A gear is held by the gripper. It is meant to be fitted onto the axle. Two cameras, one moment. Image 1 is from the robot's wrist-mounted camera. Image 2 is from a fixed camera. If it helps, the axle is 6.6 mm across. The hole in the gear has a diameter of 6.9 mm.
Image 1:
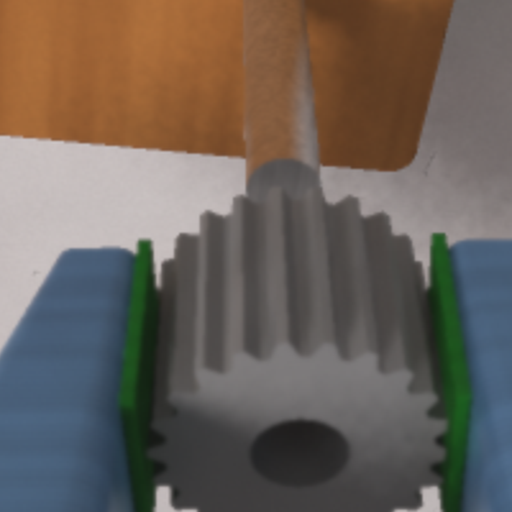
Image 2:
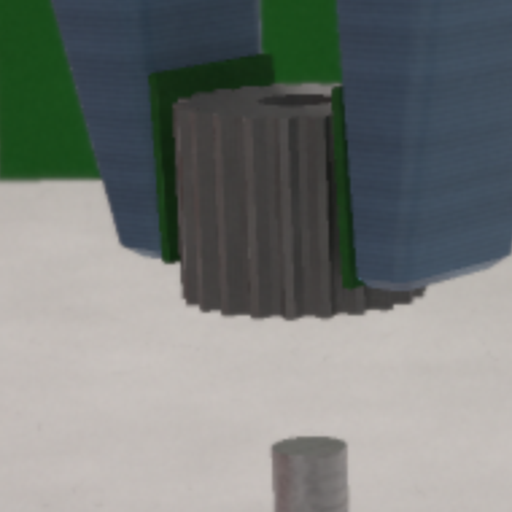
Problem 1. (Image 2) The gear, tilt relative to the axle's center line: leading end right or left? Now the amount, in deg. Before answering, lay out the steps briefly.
Leading end at (304, 293)
10 mm back along its center line: (300, 178)
If it were straight, that would be at (300, 178)
The difference has a component of 0.1 px right
At about 11.81 px/mm, that's 0.1 / 11.81 = 0.0 mm
Its rear end leans asin(0.0 / 10) = 0° that way
Answer: 0°
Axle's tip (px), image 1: (284, 189)
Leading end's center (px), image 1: (291, 292)
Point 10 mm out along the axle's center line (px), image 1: (288, 264)
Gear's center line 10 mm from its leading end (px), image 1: (296, 384)
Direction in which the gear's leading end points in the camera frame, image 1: [-0.01, -0.61, 0.79]
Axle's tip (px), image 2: (309, 445)
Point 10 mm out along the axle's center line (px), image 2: (304, 333)
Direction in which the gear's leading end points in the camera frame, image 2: [0.02, 0.97, 0.25]
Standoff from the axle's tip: 13.5 mm
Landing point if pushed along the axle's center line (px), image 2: (310, 446)
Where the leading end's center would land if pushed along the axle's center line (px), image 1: (285, 189)
